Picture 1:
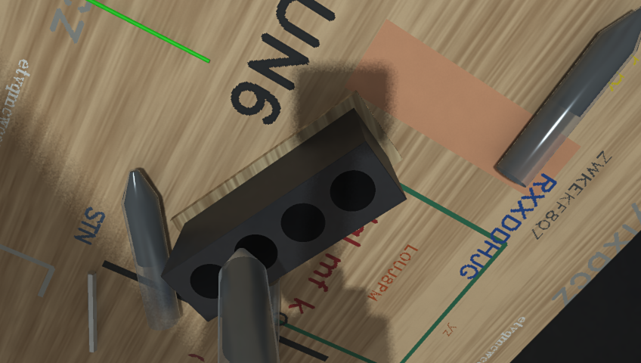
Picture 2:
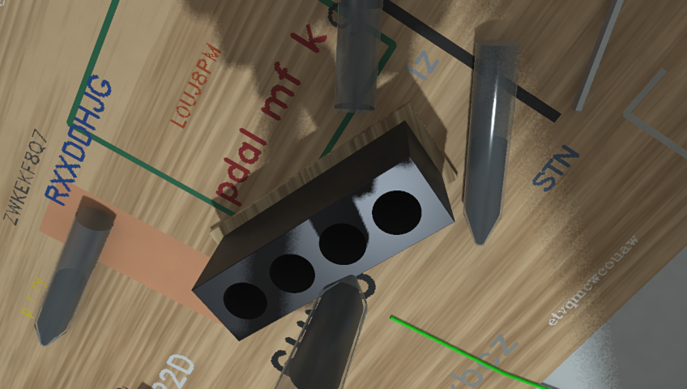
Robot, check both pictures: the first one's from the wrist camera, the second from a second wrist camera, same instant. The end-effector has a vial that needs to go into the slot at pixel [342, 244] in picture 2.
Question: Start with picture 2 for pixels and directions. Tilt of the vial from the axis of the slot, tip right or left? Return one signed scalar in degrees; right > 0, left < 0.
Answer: 9
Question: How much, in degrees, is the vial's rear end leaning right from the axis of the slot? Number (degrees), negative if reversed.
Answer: -9
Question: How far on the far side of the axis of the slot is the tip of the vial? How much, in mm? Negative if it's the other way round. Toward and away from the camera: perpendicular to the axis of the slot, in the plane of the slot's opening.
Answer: 8.5
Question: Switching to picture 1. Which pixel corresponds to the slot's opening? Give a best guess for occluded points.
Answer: [256, 253]
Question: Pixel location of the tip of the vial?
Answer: [241, 252]
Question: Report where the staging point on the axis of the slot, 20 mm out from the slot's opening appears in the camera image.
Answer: [252, 278]
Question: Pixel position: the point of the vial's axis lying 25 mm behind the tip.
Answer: [243, 287]
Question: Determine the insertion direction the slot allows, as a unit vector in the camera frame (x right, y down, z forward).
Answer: [-0.04, -0.42, 0.91]
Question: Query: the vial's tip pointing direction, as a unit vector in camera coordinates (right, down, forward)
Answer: [-0.19, -0.42, 0.89]
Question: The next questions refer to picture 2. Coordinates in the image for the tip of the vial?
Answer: [351, 279]
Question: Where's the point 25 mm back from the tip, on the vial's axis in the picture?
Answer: [337, 315]
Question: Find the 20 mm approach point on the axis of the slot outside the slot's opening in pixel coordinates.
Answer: [338, 269]
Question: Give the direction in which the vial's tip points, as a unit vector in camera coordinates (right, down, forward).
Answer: [0.22, -0.38, 0.90]
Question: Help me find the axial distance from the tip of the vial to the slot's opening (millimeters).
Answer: 13.3
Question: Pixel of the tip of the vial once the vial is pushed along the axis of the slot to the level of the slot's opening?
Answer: [353, 263]
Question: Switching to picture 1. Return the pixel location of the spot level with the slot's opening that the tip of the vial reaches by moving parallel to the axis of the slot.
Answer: [244, 236]
